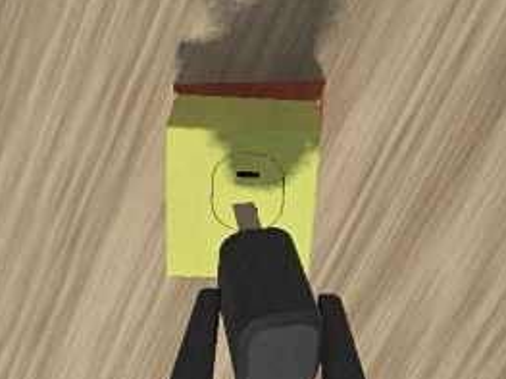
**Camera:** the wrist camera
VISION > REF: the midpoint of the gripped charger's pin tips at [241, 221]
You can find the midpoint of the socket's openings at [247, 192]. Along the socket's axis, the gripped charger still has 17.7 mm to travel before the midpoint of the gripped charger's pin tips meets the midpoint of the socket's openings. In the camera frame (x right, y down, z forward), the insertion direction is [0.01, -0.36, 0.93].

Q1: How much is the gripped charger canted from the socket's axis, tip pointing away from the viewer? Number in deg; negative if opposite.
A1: -6.6
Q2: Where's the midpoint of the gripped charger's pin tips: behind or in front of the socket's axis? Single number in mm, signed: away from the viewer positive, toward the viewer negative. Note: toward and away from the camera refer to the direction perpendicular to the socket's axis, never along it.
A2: -0.7
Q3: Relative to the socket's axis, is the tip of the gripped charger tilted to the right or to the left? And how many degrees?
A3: left, 13.7°
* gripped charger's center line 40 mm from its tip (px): [272, 331]
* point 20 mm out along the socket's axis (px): [244, 228]
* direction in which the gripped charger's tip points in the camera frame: [-0.21, -0.47, 0.85]
